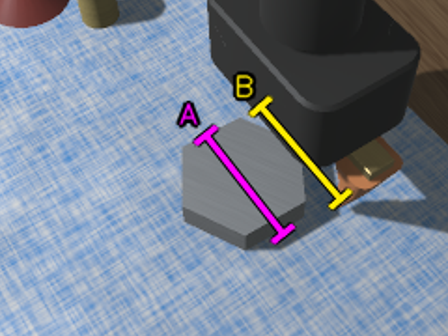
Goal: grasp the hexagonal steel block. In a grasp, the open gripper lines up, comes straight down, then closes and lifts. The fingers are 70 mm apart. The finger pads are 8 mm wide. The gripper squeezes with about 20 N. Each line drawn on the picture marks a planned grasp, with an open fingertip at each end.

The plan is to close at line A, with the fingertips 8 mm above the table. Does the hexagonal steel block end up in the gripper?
Yes
